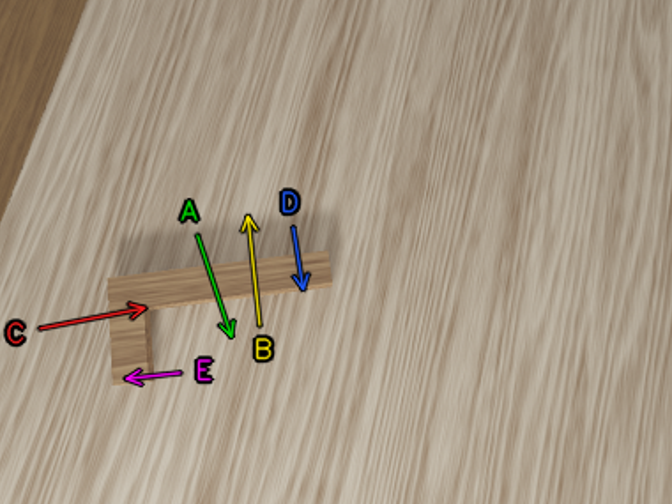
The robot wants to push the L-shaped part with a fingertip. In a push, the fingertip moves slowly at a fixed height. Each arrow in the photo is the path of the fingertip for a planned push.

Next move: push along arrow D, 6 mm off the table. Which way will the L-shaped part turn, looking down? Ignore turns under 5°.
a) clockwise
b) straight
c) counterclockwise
a
